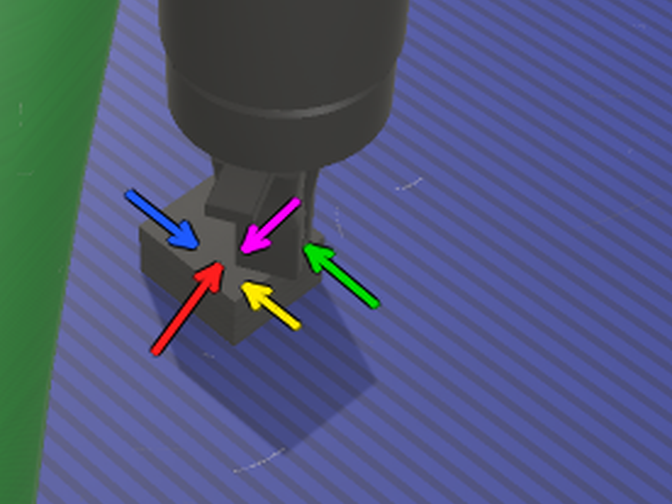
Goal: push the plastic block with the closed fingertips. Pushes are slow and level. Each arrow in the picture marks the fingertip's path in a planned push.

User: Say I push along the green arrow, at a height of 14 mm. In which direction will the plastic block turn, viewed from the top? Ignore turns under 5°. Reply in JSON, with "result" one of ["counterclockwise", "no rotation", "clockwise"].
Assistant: {"result": "counterclockwise"}
